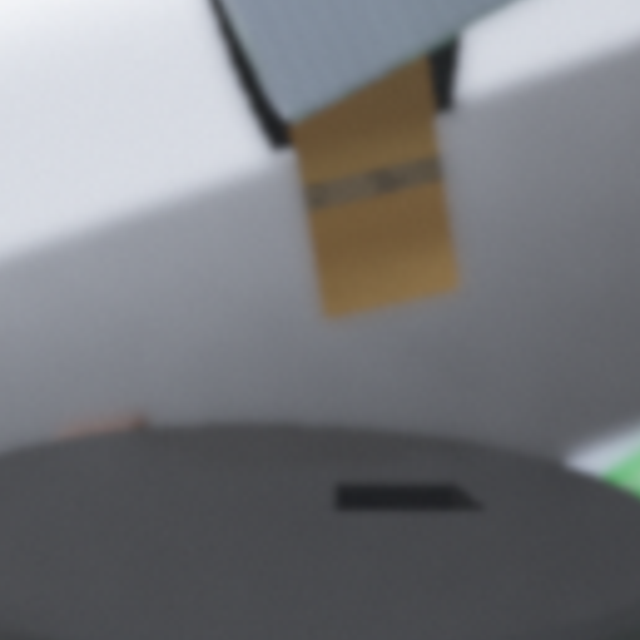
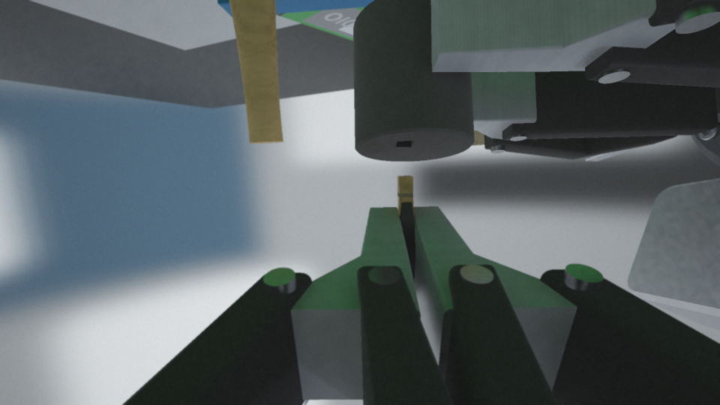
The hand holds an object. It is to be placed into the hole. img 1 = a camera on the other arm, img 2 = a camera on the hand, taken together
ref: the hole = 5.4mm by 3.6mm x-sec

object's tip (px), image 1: [385, 297]
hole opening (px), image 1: [403, 496]
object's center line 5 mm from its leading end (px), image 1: [361, 149]
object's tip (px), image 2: [404, 176]
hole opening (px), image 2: [404, 144]
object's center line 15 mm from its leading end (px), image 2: [405, 241]
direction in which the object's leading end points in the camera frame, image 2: [-0.03, -0.99, -0.13]
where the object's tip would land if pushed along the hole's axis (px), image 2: [404, 145]
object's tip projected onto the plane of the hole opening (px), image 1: [372, 496]
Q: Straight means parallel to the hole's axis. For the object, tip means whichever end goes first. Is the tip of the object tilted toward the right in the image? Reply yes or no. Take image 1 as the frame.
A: yes
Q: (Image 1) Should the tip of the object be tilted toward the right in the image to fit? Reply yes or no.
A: no
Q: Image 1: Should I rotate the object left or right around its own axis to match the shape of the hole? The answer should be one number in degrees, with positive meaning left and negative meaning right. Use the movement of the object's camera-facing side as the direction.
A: 0
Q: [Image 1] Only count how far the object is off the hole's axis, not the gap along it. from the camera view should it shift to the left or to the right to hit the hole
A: to the right
